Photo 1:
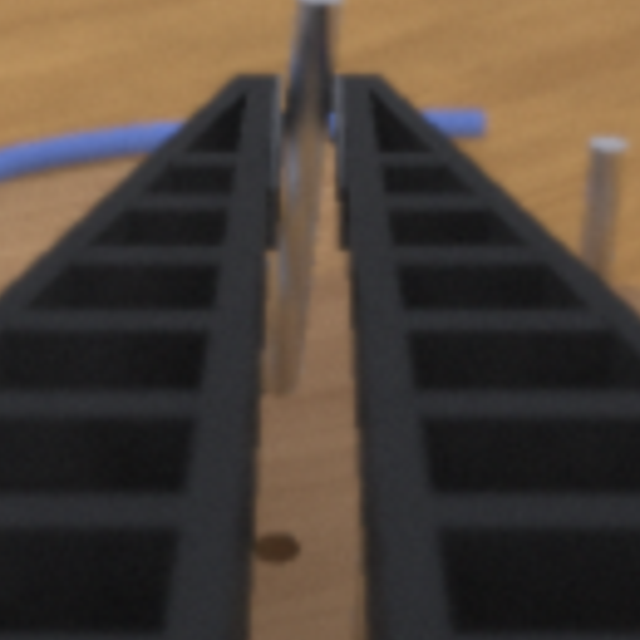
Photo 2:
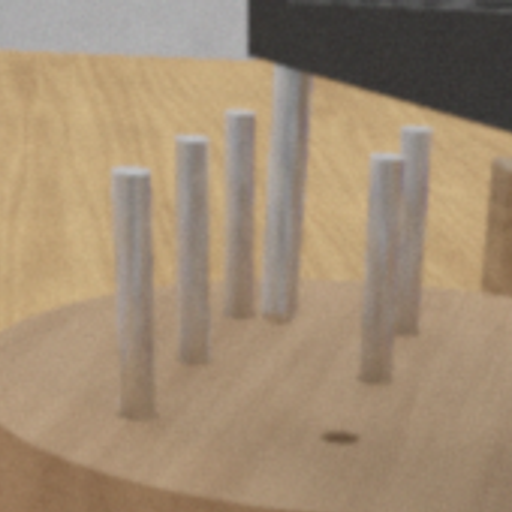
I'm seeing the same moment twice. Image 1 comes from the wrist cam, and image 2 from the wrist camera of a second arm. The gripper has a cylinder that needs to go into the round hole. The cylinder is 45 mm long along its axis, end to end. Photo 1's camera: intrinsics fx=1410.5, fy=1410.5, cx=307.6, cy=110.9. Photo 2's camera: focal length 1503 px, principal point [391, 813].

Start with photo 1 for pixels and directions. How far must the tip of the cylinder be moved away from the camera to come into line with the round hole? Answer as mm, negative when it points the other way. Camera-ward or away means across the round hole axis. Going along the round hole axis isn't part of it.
-9.5

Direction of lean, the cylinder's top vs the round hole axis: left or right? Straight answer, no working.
right

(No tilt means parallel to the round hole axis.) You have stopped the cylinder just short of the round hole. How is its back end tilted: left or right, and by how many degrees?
Right, 4°
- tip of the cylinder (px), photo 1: [277, 395]
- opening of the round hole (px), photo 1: [276, 546]
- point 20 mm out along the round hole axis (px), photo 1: [279, 380]
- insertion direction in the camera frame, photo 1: [-0.03, 0.94, 0.35]
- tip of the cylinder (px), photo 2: [277, 325]
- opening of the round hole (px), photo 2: [340, 436]
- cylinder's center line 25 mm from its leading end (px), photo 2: [291, 105]
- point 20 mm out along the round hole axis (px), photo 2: [347, 273]
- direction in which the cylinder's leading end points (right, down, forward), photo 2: [-0.10, 0.87, 0.48]
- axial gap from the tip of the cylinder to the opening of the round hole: 12.3 mm
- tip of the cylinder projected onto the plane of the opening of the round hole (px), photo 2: [275, 421]
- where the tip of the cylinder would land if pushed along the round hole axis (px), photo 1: [275, 491]

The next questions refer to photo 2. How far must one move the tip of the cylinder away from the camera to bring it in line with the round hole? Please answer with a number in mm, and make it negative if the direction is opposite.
-4.8

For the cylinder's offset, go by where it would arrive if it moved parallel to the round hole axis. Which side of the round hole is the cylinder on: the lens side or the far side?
the far side

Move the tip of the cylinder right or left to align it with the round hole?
right

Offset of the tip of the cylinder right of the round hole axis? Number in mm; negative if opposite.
-8.3

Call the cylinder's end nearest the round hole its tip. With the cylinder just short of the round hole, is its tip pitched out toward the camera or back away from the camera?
Out toward the camera
